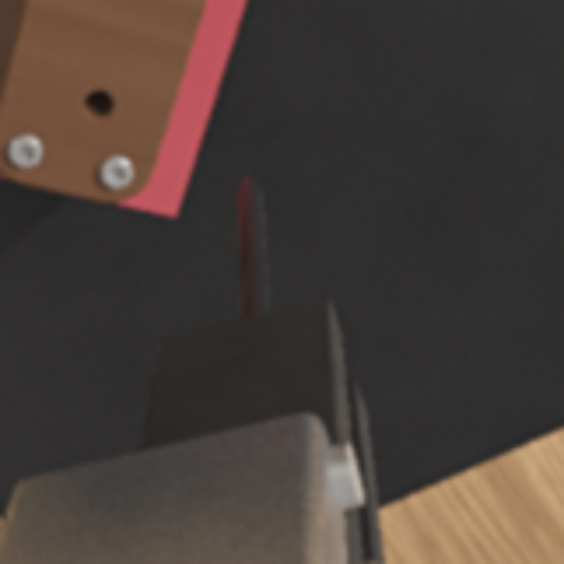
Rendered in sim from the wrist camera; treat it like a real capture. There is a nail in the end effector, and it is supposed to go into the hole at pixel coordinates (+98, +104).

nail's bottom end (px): (248,176)
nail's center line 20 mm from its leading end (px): (252,251)
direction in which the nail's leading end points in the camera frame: [-0.04, -0.53, 0.85]
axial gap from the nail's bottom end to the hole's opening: 0.48 cm
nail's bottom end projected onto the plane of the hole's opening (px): (242,164)
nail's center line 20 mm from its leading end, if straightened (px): (276,235)

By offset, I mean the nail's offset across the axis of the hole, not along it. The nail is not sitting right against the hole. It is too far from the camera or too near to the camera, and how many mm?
Too far from the camera, by 16.3 mm.

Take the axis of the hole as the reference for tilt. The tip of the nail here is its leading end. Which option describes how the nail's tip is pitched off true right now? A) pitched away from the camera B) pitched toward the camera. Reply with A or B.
B

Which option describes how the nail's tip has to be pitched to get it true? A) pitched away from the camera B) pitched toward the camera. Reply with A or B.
A

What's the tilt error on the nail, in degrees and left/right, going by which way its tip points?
11° right
